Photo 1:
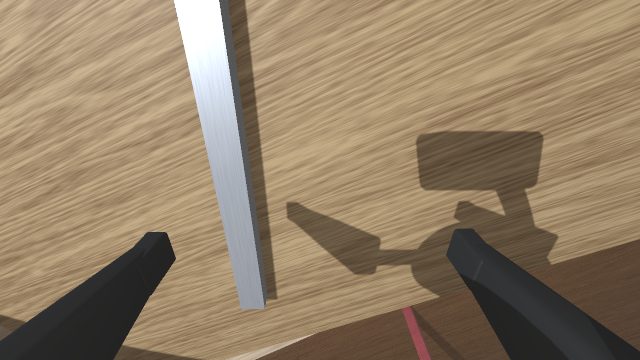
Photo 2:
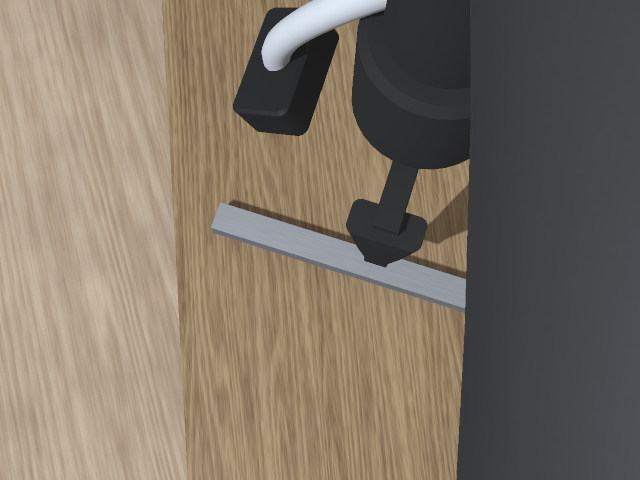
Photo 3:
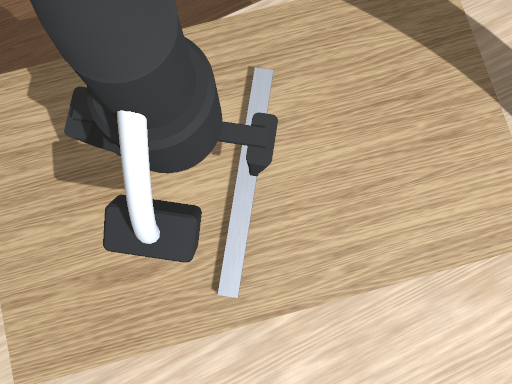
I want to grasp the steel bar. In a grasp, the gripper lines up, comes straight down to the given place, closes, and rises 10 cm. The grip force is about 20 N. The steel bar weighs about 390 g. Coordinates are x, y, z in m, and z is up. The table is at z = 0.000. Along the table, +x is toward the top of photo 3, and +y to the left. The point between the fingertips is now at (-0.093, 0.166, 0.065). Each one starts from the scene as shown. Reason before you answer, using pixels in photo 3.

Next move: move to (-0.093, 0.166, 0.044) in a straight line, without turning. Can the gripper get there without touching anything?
Path of the gripper's tip: (188, 158) to (192, 164)
Height above the table: 0.065 m to 0.044 m
Nothing is in the way.
Answer: Yes.

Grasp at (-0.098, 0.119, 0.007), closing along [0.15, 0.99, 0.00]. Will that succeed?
Open fingertips: (192, 171) and (300, 187)
Their height above the table: 0.007 m
Way in: clear.
The fingers overlap it by 0.006 m from their tips.
Width at the pads: 0.017 m
Once gripped, the pads press on it head-on.
Weight: about 390 g
Center of mass: (246, 179), 0.000 m horizontally from the middle of where it's gripped
The pads can hold that.
Answer: Yes.

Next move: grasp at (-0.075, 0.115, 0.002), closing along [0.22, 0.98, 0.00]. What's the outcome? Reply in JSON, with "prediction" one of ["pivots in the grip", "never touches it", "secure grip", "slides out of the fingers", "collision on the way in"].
Open fingertips: (198, 145) and (304, 168)
Their height above the table: 0.002 m
Way in: clear.
The fingers overlap it by 0.010 m from their tips.
Width at the pads: 0.018 m
Once gripped, the pads press on it head-on.
Weight: about 390 g
Center of mass: (246, 179), 0.023 m horizontally from the middle of where it's gripped
The pads can hold that.
Answer: {"prediction": "secure grip"}

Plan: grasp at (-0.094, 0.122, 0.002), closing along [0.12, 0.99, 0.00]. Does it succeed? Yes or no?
Open fingertips: (189, 169) and (297, 182)
Their height above the table: 0.002 m
Way in: clear.
The fingers overlap it by 0.010 m from their tips.
Width at the pads: 0.018 m
Once gripped, the pads press on it head-on.
Weight: about 390 g
Center of mass: (246, 179), 0.004 m horizontally from the middle of where it's gripped
The pads can hold that.
Answer: Yes
